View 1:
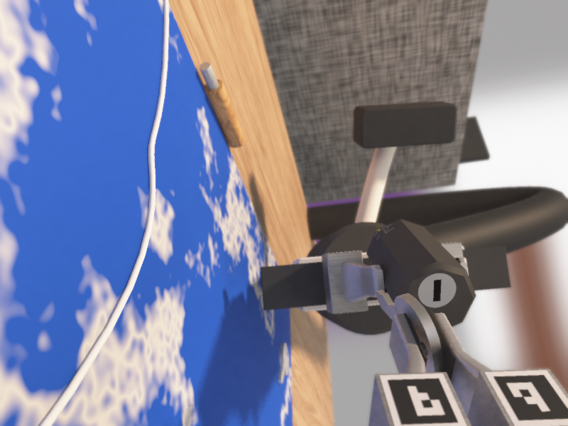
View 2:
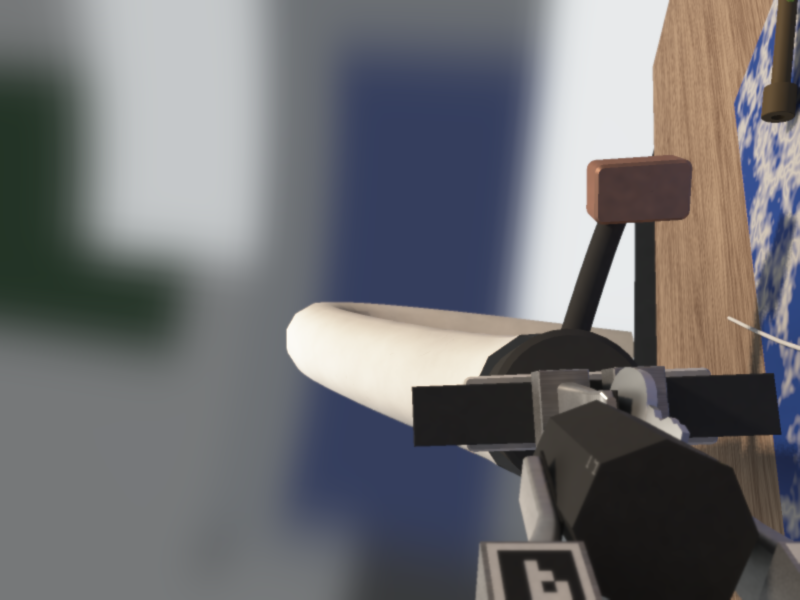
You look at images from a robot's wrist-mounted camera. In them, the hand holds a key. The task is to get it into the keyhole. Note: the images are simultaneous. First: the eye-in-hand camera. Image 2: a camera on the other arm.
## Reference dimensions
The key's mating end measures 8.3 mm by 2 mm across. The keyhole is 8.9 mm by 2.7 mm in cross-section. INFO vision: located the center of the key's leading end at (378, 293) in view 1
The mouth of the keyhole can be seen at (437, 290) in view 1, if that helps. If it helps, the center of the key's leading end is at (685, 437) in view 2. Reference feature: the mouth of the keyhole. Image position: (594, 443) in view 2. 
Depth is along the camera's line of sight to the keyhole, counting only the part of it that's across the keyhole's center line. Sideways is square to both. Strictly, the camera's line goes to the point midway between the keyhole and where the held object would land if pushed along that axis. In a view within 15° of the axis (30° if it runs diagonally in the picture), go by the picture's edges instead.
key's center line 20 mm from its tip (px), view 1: (402, 319)
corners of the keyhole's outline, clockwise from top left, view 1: (433, 280), (441, 279), (440, 300), (433, 301)
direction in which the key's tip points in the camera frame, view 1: [-0.19, -0.24, 0.95]
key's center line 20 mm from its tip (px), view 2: (646, 417)
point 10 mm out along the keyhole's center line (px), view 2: (584, 435)
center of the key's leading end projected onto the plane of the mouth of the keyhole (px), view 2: (687, 438)
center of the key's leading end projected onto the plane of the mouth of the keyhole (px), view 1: (377, 291)
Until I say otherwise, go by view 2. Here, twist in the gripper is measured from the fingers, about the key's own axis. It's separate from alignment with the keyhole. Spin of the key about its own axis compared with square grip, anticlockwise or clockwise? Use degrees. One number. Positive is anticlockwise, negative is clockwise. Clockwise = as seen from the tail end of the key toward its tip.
14.0
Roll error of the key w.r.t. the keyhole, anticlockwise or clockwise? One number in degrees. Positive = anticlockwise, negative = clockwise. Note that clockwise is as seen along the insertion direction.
9.9
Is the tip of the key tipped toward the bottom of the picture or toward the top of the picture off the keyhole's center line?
down
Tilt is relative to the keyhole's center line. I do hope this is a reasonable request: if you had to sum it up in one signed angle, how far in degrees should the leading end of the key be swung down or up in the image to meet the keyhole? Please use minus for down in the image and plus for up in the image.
+4.1°
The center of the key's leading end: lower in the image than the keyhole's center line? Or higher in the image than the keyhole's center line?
higher
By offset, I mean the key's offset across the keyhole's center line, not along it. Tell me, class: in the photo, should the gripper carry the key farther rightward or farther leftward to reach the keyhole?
It should carry it farther leftward.
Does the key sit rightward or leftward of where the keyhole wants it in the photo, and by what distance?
Rightward, 22 mm
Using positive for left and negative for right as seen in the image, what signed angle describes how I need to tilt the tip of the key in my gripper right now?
8.1°
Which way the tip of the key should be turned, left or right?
It should be turned to the left.
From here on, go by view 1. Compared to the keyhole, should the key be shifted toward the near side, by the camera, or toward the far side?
Toward the far side, 12 mm.
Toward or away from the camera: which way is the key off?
Toward the camera
